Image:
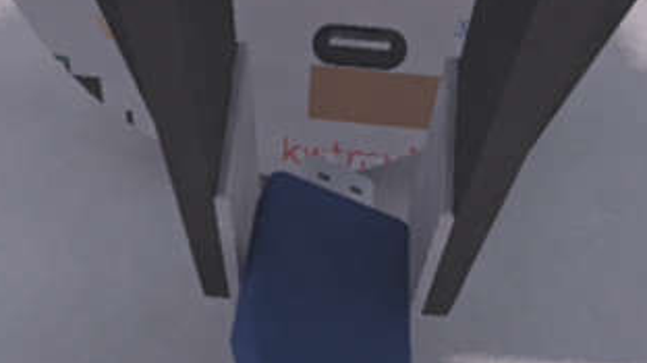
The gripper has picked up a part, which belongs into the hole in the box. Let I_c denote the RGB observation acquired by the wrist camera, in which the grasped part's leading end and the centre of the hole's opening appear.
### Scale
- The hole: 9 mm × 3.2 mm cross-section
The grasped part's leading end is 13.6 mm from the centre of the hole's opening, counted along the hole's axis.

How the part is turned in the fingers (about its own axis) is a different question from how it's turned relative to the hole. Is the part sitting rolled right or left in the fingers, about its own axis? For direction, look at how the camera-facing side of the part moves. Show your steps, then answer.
Across its tip, its midline runs from (301, 159) to (371, 189)
Square in the fingers, that would run from (298, 171) to (375, 177)
So it's rolled about 21° right
=> right

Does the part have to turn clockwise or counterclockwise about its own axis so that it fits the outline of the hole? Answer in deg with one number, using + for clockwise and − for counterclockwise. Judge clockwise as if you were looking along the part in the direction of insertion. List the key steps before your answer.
Across its tip, its midline runs from (301, 159) to (371, 189)
Matched to the hole, that would run from (298, 171) to (375, 177)
So it's rolled about 21° clockwise
=> -21

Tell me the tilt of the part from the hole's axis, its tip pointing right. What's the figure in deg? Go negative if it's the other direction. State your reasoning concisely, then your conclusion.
Tip at (336, 174)
20 mm back along its center line: (325, 302)
If it were straight, that would be at (316, 301)
The difference has a component of 8.8 px right
At about 11.14 px/mm, that's 8.8 / 11.14 = 0.8 mm
Its back end leans asin(0.8 / 20) = 2° that way, so its tip points left
=> -2

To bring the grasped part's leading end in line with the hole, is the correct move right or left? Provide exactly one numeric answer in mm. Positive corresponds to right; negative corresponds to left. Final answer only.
+0.3

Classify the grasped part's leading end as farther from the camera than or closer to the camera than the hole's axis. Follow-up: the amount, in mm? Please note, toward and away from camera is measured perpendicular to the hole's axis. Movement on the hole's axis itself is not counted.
farther, 7.5 mm

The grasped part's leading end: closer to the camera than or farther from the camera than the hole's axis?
farther

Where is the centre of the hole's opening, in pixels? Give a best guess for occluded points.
(359, 47)

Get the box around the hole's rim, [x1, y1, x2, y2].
[319, 30, 400, 63]

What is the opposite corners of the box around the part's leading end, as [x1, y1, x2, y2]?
[299, 153, 373, 194]

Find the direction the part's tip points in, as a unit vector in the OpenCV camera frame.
[0.09, -0.74, 0.67]

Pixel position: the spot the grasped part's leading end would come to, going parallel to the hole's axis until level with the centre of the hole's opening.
(347, 108)
